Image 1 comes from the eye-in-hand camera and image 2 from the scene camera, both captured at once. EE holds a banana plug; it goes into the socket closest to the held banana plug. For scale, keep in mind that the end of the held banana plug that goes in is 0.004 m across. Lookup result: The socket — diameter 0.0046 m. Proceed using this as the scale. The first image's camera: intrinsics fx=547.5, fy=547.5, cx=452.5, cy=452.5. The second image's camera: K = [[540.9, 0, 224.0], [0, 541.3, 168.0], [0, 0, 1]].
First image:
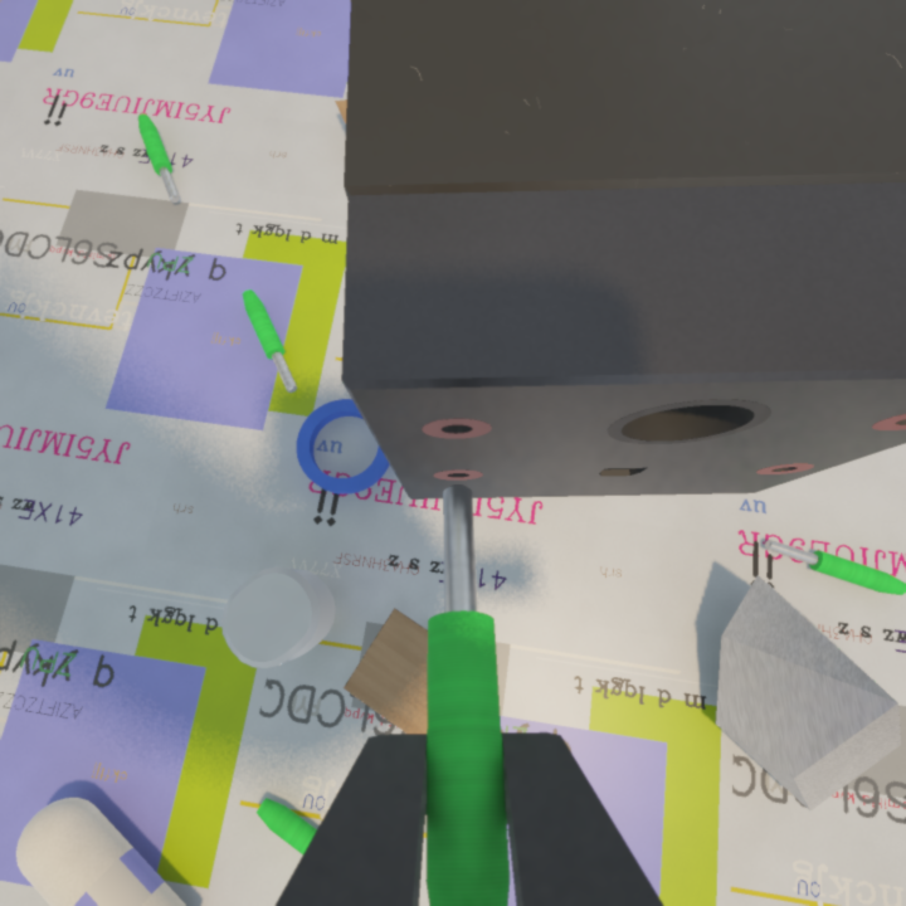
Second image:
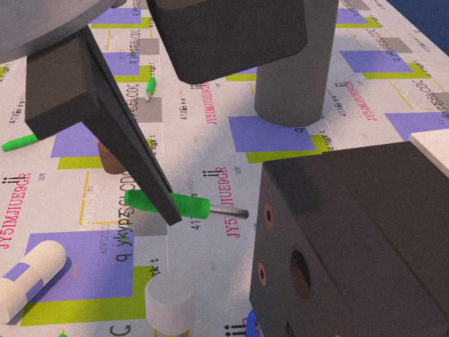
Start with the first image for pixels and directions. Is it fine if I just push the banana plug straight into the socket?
No. Tilt the banana plug's back end 21 degrees further from the camera, pivoting on its tip. Shift the banana plug 2.1 mm further from the camera. Then push it straight in.
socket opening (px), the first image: [456, 429]
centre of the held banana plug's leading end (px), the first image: [457, 489]
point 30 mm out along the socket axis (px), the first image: [460, 649]
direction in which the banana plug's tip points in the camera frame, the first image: [-0.02, -0.82, 0.57]
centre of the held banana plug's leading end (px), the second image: [247, 215]
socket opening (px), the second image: [268, 215]
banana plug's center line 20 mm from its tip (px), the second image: [200, 208]
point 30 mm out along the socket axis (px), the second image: [195, 227]
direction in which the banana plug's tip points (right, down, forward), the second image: [0.88, 0.17, 0.44]
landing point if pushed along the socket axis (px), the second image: [269, 211]
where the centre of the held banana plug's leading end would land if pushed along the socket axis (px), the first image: [456, 424]

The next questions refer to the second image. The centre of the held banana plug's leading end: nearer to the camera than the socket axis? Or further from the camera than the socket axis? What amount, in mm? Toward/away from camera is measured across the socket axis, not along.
1.4 mm nearer

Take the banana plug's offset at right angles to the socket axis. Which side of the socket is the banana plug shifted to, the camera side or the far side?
The camera side, 1.4 mm.
